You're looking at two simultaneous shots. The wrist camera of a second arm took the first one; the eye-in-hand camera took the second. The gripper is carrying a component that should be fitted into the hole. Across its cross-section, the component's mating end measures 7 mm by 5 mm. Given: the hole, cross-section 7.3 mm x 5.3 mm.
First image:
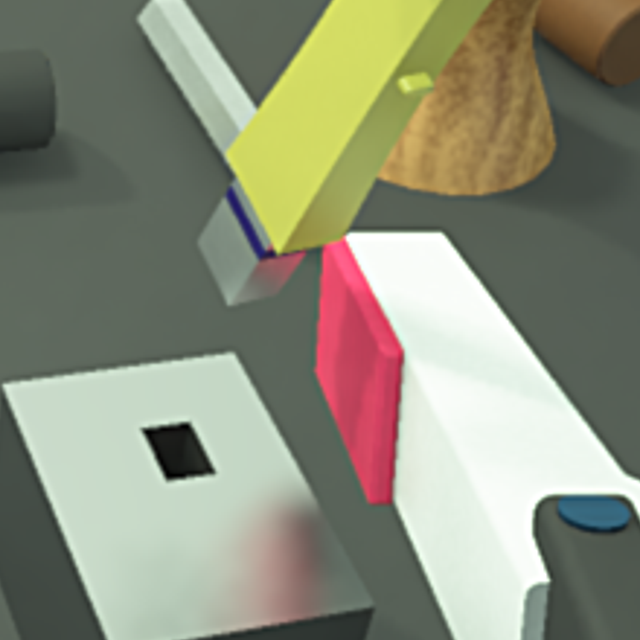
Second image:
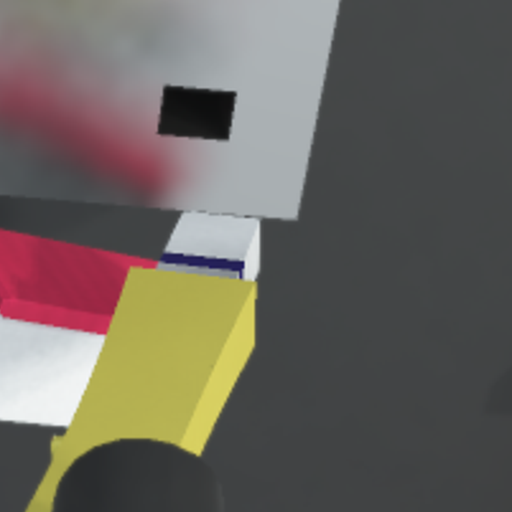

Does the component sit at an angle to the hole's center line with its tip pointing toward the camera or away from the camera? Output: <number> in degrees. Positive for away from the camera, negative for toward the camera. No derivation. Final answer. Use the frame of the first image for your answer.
14

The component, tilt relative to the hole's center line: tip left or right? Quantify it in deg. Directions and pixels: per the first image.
left, 13 degrees

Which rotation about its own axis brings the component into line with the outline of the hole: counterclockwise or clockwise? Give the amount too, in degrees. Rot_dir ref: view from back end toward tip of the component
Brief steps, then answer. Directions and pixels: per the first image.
Across its tip, its midline runs from [219, 238] to [251, 302]
Matched to the hole, that would run from [224, 237] to [247, 302]
So it's rolled about 8° counterclockwise
Final answer: clockwise, 8 degrees

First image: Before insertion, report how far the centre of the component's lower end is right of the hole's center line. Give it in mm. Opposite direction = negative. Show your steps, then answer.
Tip at [235, 269], hole at [178, 451]
Gap along the axis ≈ 22.5 mm
Pushed straight in, it lands at [198, 446]
Its miss has a component of 18.3 px right
Scale that way ≈ 10.38 px/mm
Offset = 18.3 / 10.38 = 1.8 mm
Final answer: 1.8

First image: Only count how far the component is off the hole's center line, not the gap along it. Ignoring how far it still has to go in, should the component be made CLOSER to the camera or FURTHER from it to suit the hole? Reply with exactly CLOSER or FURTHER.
CLOSER

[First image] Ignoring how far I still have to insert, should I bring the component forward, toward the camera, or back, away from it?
I should bring it forward.
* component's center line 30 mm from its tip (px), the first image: [365, 68]
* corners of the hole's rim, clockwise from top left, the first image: [140, 428], [190, 420], [217, 474], [166, 482]
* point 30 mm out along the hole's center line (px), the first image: [227, 210]
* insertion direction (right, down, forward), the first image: [-0.08, 0.82, 0.56]
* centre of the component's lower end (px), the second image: [222, 238]
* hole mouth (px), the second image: [196, 113]
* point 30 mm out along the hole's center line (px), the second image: [233, 256]
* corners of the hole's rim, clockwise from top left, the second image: [164, 84], [237, 91], [228, 141], [156, 134]
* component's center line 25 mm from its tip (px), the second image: [155, 393]
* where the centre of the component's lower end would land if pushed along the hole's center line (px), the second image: [196, 133]

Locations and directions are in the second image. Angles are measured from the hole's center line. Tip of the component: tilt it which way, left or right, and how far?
19° to the left

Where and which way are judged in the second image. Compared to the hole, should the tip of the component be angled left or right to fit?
Left.
